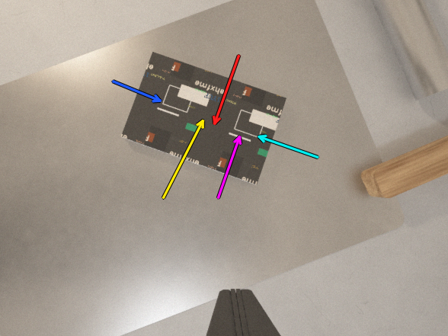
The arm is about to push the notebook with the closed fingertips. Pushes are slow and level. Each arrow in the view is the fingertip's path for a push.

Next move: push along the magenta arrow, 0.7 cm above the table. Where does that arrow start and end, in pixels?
From (218, 197) to (239, 136)

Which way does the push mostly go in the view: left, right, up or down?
up

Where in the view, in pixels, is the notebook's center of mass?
(204, 118)

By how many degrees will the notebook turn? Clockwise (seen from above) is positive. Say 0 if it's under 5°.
-22
